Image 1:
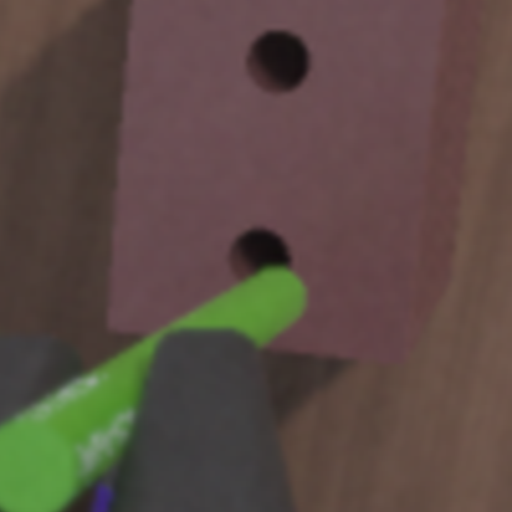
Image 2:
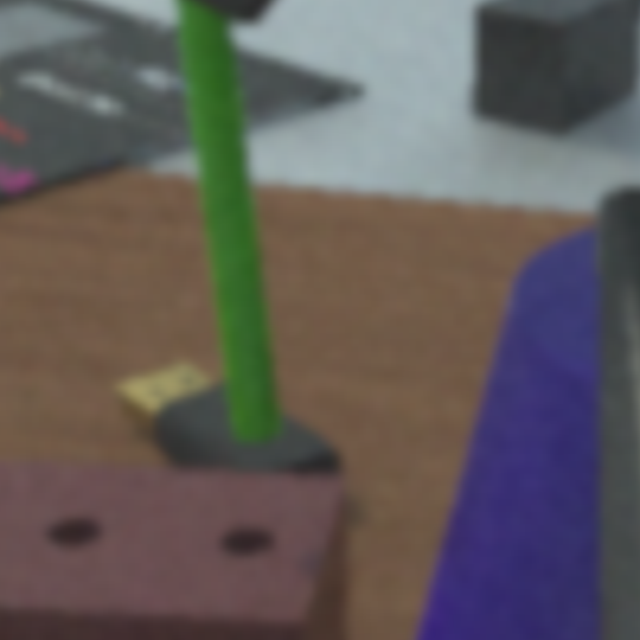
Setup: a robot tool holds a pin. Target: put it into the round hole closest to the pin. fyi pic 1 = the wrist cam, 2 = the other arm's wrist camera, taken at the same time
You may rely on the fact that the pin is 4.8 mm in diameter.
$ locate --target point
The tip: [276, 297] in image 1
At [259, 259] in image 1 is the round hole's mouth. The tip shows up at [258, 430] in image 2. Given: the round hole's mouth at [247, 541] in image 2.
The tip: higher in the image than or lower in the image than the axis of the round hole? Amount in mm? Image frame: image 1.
1.3 mm lower

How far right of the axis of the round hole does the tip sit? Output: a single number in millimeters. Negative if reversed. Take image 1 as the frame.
3.5

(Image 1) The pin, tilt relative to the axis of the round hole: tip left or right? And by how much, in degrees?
1° left

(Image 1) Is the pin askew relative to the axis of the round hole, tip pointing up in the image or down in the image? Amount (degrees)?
4° down

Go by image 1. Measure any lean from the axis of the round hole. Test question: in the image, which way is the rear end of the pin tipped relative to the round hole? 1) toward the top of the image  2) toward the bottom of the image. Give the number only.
1
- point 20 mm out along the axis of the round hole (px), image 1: [206, 307]
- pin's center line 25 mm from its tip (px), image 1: [207, 344]
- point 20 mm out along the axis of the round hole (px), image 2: [238, 361]
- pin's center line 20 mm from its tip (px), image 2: [233, 242]
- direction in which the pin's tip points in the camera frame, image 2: [0.02, 0.89, 0.45]
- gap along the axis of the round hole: 10.6 mm
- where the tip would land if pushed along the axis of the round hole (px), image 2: [262, 522]
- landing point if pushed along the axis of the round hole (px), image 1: [300, 272]
